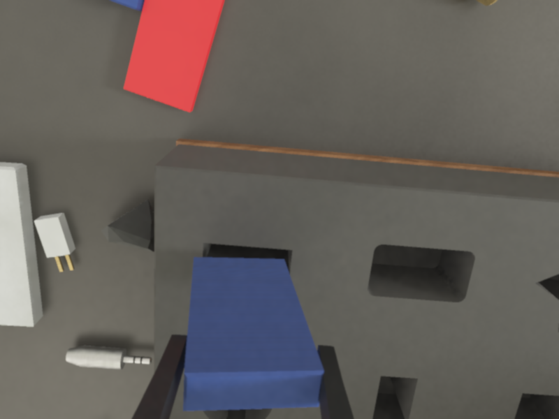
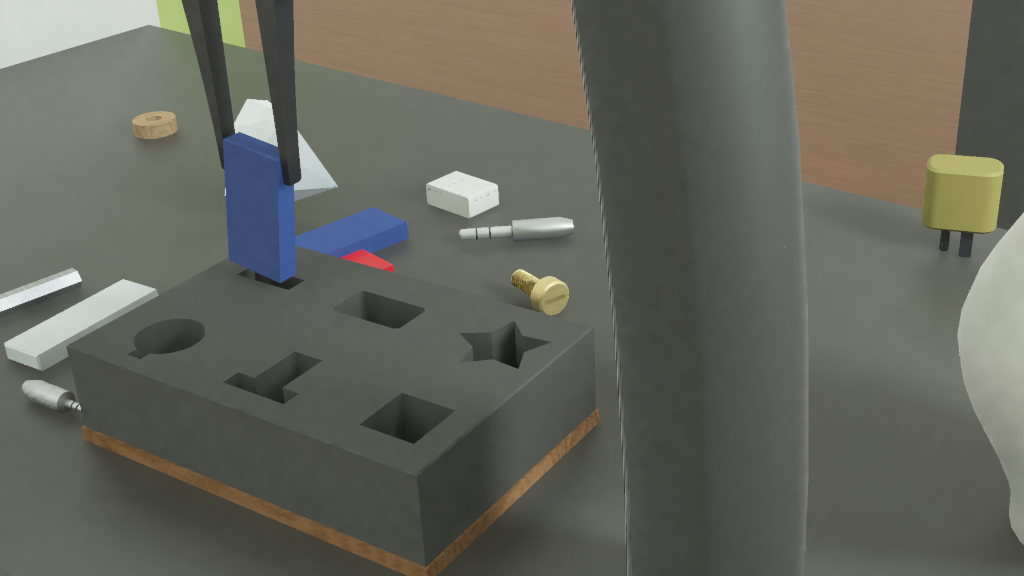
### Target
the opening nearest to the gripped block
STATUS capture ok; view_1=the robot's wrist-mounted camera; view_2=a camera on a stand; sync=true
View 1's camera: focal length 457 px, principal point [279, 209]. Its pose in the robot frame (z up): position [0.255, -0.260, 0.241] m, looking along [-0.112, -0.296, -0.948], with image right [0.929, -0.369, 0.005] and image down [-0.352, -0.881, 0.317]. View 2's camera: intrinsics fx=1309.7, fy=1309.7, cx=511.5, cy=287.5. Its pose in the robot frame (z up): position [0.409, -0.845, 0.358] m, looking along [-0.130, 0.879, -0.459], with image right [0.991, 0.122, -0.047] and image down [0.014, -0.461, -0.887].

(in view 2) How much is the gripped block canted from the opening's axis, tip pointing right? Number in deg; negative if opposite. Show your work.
Tip at [262, 268]
50 mm back along its center line: [258, 171]
If it were straight, that would be at [247, 167]
The difference has a component of 11.1 px right
At about 2.29 px/mm, that's 11.1 / 2.29 = 4.8 mm
Its rear end leans asin(4.8 / 50) = 6° that way, so its tip points left
So: -6
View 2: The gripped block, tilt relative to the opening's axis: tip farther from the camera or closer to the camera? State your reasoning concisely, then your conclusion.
If it were straight, the gripped block would be seen about 65° from end-on
It's seen about 59° from end-on
Its rear end leans 65 - 59 = 6° closer to the camera, so its tip points farther from the camera
So: Farther
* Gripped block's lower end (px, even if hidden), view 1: [238, 270]
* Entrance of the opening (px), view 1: [246, 260]
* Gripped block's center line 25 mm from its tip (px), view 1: [243, 306]
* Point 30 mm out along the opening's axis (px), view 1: [240, 301]
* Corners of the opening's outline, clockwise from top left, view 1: [203, 242], [292, 250], [289, 277], [202, 270]
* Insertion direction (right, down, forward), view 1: [-0.01, -0.32, 0.95]
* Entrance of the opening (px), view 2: [270, 277]
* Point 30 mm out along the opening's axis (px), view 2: [261, 218]
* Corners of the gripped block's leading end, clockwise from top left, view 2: [231, 261], [244, 253], [293, 275], [280, 283]
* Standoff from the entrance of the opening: 5.0 mm
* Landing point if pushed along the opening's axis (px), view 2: [263, 278]
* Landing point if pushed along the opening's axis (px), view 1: [239, 264]
